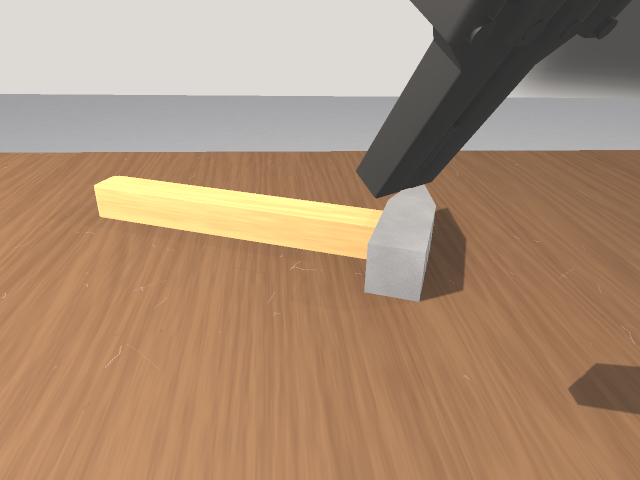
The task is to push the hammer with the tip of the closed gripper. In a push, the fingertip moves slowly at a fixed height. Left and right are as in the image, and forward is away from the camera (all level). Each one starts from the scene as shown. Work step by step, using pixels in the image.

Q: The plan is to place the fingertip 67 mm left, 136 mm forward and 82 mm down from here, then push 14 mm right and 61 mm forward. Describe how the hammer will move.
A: Center of mass: (385, 233)
Path: (236, 231) to (269, 194)
Looking along the push, its line passes 86 mm left of the center of mass.
Pushing on the left turns it clockwise.
Answer: It slides, and turns clockwise by about 30° (seen from above).

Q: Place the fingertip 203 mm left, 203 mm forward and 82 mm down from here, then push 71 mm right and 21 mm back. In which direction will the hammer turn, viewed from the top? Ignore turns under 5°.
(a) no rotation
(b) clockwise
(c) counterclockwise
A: Center of mass: (385, 233)
Path: (59, 186) to (150, 199)
Looking along the push, its line passes 1 mm right of the center of mass.
That leaves almost no lever to turn it.
Answer: a

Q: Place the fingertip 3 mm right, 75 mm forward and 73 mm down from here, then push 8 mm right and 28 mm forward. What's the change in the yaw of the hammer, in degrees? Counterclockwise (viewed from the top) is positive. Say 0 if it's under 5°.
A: Center of mass: (385, 233)
Path: (364, 273) to (375, 246)
The line of the push goes through the center of mass.
That leaves almost no lever to turn it.
Answer: 0
